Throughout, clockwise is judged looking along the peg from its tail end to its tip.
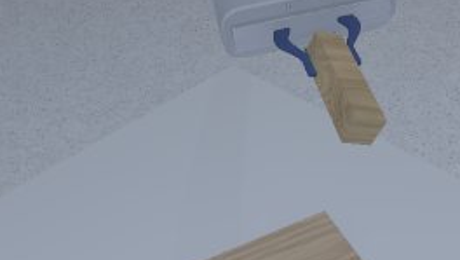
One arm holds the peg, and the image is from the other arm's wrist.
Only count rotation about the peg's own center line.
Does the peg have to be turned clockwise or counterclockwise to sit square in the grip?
Clockwise
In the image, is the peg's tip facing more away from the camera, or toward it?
Toward
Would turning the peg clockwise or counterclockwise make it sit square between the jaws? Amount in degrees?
Clockwise, 27°
